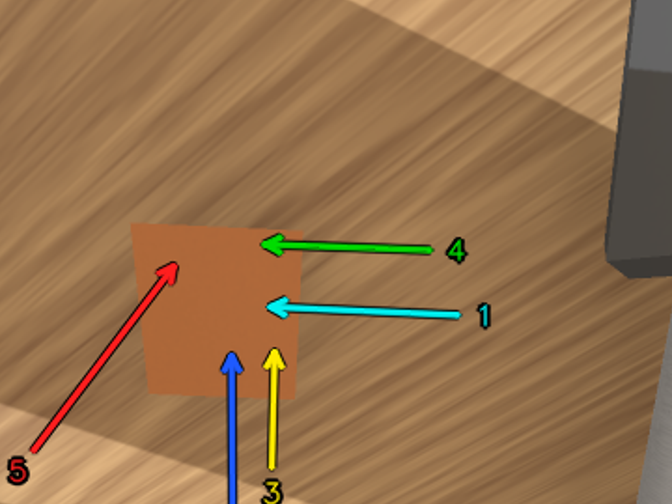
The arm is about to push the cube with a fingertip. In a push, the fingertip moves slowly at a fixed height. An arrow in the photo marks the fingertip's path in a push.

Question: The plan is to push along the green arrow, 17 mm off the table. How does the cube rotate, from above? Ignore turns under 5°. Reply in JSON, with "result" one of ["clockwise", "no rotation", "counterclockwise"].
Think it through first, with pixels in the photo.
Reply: The push goes from (429, 250) to (265, 244).
In the photo, it goes mostly left.
The center of mass is at (228, 310). Projected to the push's height, it's at (224, 313).
The push's line passes above the center of mass.
Pushing left, above the center of mass, turns it counterclockwise.
Answer: {"result": "counterclockwise"}
